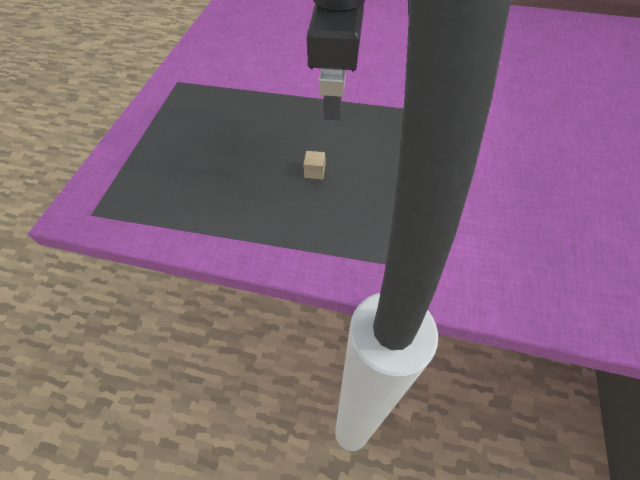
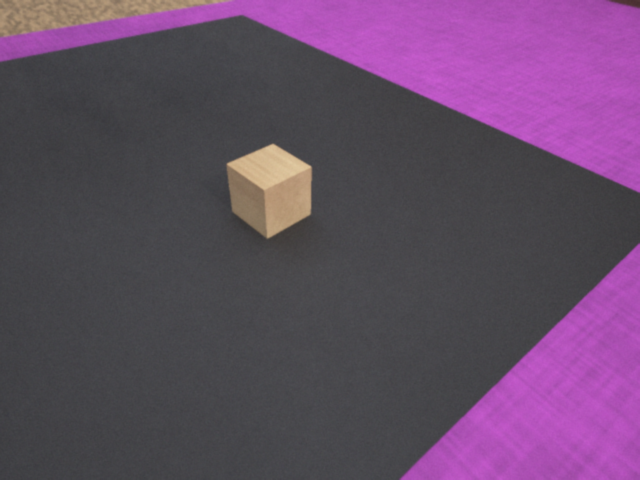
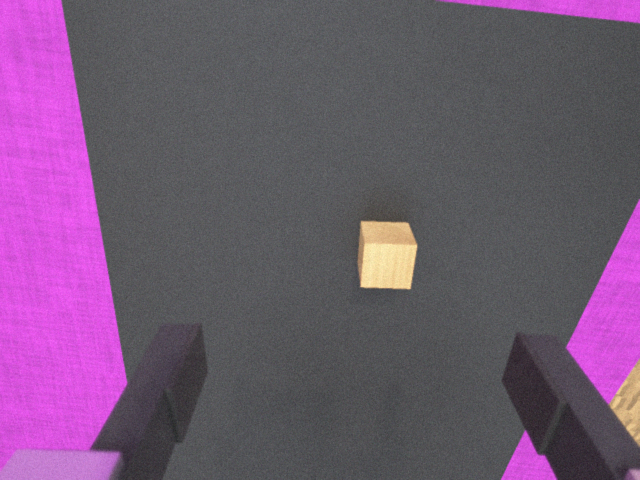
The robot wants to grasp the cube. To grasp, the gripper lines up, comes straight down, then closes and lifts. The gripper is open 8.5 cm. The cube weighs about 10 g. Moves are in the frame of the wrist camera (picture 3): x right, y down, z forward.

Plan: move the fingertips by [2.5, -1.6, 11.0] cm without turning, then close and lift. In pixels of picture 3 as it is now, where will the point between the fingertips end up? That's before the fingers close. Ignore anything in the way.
[383, 268]

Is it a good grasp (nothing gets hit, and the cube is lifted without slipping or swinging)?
Yes

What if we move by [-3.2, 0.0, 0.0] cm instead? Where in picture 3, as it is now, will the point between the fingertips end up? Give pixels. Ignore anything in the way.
[241, 351]

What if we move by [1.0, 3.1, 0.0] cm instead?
[392, 462]
